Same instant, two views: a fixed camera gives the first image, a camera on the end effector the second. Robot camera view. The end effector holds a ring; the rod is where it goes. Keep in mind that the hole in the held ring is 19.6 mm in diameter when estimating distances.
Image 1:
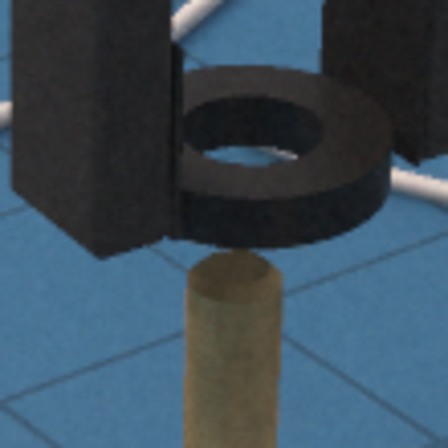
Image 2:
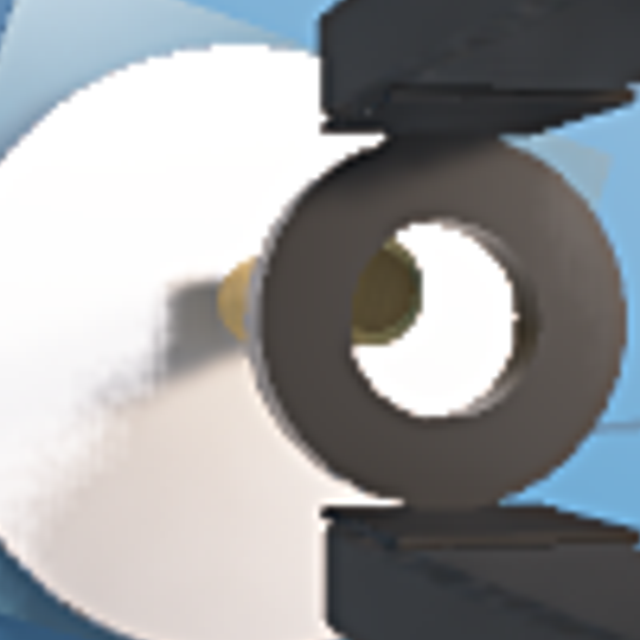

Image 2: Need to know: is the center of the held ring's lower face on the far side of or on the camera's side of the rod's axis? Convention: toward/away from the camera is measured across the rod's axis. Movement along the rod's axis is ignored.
far side
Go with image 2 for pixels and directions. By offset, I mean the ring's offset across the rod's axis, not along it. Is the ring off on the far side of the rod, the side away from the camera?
Yes
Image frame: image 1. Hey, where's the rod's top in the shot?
[235, 266]
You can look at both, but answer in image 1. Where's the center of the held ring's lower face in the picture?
[250, 180]
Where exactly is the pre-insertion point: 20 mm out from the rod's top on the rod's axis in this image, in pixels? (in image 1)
[239, 136]
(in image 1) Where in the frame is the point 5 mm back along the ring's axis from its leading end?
[251, 148]
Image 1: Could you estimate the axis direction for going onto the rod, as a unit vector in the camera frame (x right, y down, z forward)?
[-0.02, 0.83, 0.55]
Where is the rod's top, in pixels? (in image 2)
[372, 289]
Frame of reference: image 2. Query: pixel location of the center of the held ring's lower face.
[423, 320]
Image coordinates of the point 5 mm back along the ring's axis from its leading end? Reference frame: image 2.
[437, 319]
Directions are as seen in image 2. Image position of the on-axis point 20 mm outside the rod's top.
[426, 284]
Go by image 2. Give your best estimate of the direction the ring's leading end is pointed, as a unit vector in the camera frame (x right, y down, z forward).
[-0.15, 0.02, 0.99]
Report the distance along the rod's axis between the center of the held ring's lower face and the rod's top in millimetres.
11.2 mm
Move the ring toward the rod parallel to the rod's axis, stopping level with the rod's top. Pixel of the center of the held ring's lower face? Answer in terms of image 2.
[393, 321]
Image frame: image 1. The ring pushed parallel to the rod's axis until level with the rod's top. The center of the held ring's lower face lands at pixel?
[247, 252]
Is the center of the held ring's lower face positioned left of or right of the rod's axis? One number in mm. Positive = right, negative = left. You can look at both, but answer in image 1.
1.6
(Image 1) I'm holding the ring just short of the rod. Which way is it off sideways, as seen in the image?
Right.
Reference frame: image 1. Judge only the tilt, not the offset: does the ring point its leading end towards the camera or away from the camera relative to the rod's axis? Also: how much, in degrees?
0°
